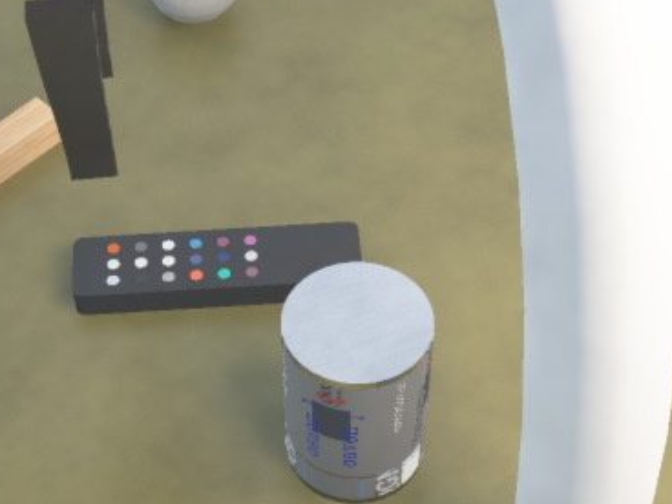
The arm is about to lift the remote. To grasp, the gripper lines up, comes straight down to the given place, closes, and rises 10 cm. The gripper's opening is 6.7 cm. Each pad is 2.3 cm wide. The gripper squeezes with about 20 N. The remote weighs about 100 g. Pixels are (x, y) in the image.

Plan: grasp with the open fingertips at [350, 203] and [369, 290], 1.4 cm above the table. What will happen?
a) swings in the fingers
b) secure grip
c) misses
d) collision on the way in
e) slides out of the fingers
b
